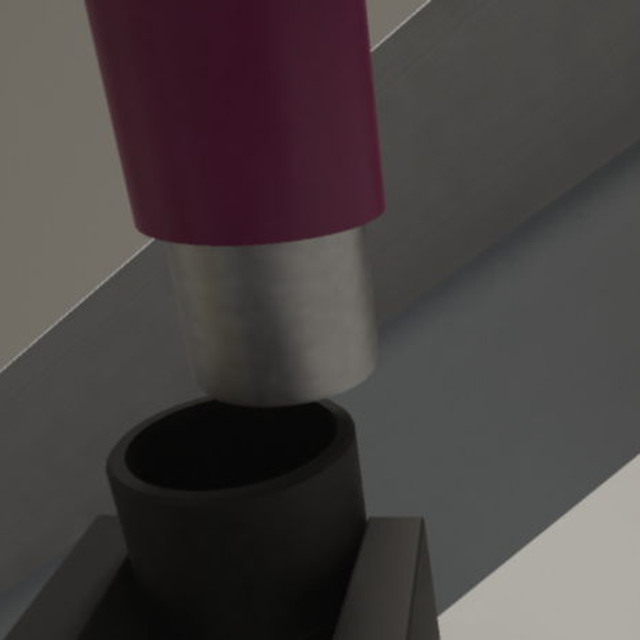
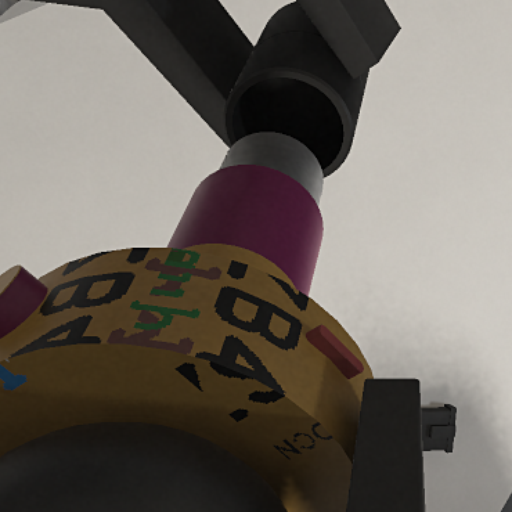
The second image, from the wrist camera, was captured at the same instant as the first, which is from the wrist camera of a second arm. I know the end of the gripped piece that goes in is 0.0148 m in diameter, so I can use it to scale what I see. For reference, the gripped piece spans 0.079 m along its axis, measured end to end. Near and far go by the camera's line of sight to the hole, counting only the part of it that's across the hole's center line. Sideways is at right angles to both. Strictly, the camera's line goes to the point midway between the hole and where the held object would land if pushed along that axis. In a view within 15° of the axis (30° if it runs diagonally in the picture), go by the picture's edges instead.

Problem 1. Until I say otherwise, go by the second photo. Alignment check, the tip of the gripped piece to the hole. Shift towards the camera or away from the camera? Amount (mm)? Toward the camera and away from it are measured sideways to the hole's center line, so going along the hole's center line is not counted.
towards, 5 mm
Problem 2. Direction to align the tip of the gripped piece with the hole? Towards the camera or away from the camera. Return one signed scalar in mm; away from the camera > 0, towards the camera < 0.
-5
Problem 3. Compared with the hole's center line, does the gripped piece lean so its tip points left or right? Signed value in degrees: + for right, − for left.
0
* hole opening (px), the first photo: (234, 437)
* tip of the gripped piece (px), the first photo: (289, 368)
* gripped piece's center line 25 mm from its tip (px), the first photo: (238, 46)
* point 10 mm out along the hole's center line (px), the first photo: (212, 324)
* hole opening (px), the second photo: (288, 129)
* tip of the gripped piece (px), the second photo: (274, 174)
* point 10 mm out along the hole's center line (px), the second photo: (276, 162)
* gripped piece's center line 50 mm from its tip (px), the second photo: (185, 419)
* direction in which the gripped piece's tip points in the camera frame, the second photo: [0.01, -0.59, 0.81]
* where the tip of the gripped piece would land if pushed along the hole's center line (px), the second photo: (279, 158)
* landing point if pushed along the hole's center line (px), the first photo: (297, 420)
